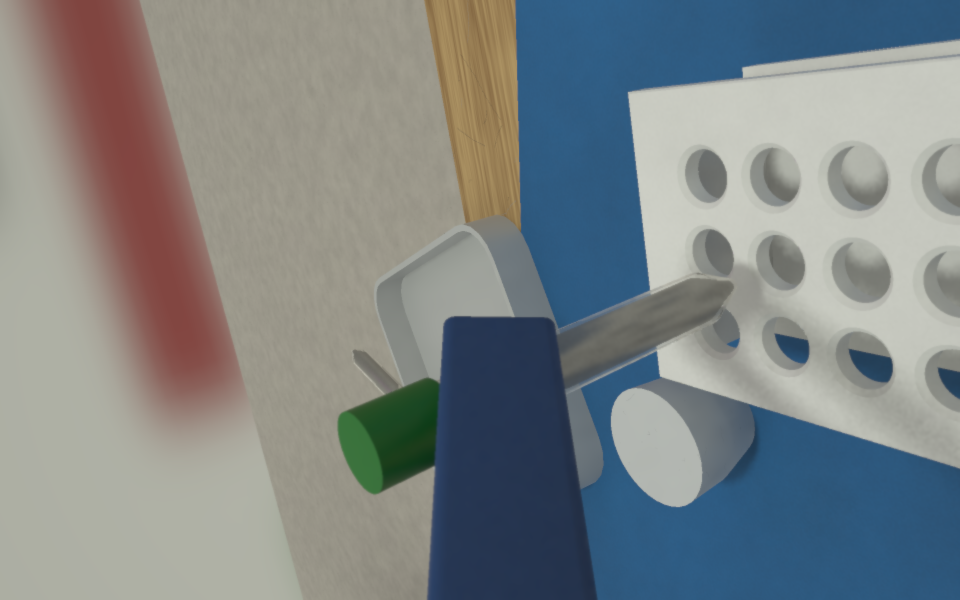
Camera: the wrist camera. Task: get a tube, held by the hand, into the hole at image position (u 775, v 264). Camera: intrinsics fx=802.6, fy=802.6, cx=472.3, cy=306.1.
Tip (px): (731, 284)
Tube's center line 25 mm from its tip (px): (644, 324)
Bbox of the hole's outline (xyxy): [752, 236, 801, 292]
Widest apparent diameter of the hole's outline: 58 px
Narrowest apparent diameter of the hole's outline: 46 px
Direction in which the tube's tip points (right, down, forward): [0.80, -0.30, 0.53]
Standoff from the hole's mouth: 5.2 mm
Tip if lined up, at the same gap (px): (758, 271)
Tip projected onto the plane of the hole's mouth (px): (749, 277)
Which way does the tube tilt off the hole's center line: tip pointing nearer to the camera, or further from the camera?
Further
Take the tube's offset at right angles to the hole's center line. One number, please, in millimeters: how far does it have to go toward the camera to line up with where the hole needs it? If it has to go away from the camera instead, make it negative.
+7.5 mm
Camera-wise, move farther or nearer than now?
Nearer
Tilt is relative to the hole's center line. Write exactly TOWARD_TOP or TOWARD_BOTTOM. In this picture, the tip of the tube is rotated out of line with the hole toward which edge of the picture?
TOWARD_TOP
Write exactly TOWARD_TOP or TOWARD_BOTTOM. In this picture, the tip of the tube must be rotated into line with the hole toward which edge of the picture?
TOWARD_BOTTOM
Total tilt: 3.5°
